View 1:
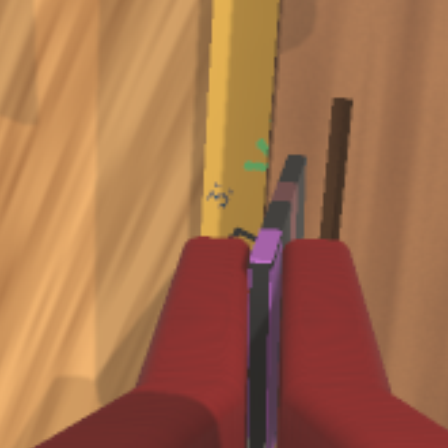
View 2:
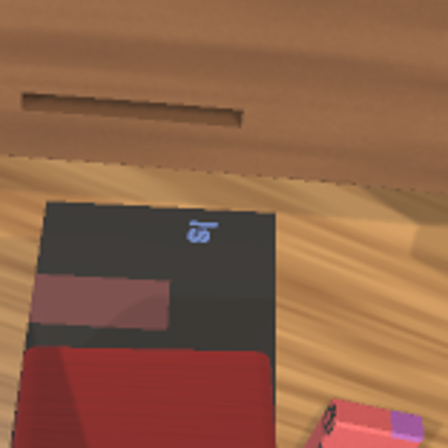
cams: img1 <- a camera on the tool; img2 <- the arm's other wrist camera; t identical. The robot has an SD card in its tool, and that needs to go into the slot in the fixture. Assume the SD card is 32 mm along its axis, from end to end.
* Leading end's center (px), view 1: (294, 251)
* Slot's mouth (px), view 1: (333, 191)
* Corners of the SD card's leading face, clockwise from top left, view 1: (288, 153), (306, 155), (299, 342), (282, 341)
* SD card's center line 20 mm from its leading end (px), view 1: (273, 324)
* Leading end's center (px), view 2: (160, 211)
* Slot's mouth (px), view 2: (131, 109)
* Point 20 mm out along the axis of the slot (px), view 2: (118, 233)
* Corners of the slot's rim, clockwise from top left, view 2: (20, 92), (244, 110), (241, 127), (20, 110)
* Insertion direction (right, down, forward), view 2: [0.05, -0.72, 0.69]
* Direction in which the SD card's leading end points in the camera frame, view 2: [0.06, -0.80, 0.60]
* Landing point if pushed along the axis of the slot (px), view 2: (164, 146)
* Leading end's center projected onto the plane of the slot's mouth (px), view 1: (292, 218)
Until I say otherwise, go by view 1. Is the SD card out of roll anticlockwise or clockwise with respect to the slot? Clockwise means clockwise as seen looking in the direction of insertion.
Anticlockwise
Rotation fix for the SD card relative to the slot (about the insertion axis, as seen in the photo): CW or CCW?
CW
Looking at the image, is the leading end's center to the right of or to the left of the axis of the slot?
Left
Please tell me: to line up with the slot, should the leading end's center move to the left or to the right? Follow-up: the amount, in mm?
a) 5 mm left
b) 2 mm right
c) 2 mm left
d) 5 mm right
d
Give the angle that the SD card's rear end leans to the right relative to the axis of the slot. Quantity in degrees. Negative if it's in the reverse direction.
-7
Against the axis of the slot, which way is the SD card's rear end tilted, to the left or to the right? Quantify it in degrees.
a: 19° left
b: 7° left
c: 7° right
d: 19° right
b
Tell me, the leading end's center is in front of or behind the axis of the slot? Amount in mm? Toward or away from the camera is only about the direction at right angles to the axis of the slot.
3 mm behind
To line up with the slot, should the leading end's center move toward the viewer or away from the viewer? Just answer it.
Toward
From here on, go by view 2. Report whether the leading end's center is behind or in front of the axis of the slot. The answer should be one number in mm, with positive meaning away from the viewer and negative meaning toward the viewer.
5
